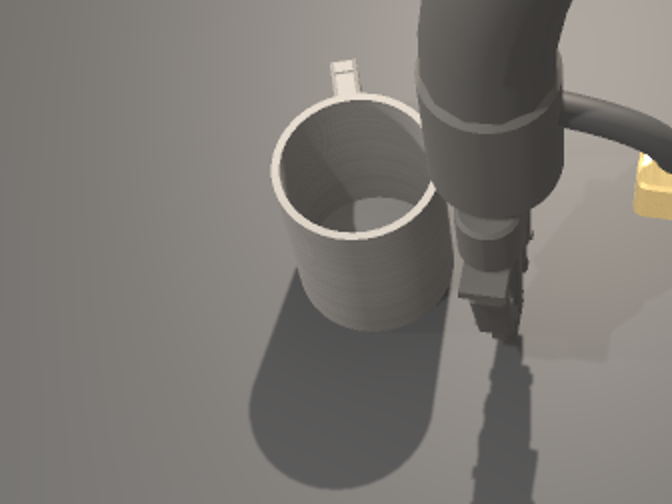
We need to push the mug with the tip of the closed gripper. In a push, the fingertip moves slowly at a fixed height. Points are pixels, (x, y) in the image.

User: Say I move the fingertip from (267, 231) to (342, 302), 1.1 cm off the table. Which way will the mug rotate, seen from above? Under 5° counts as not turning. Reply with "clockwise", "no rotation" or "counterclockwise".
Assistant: counterclockwise
